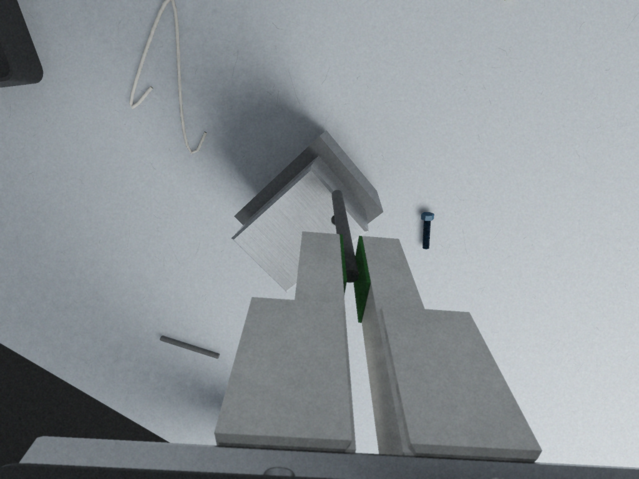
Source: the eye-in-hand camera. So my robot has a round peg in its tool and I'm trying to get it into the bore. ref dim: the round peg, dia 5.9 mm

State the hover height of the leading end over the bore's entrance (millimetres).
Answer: 3 mm
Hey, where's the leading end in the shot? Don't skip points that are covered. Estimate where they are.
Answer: (337, 194)
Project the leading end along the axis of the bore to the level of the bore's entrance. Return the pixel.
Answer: (337, 193)
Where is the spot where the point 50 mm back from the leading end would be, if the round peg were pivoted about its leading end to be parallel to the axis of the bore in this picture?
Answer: (331, 227)
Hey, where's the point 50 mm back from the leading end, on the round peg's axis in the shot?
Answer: (346, 248)
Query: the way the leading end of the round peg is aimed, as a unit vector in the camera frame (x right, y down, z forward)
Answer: [-0.02, -0.55, 0.84]
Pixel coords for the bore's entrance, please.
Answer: (336, 220)
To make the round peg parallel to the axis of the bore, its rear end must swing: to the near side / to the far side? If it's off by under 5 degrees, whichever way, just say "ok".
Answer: Near side
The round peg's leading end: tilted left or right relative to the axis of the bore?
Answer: Left
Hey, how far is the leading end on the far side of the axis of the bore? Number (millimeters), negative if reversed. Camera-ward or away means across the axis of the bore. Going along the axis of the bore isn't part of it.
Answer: -15
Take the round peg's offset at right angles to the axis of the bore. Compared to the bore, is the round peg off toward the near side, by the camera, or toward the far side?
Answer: Toward the near side, 15 mm.
